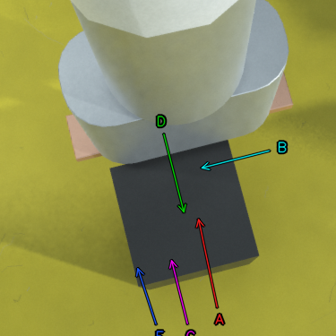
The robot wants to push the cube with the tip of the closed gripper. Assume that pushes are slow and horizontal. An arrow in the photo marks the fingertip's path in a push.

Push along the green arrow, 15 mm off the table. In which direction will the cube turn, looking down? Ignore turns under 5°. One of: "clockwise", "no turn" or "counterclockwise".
no turn

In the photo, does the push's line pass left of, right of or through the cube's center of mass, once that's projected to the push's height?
Through it

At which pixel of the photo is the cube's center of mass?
(185, 220)

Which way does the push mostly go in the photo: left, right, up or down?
down
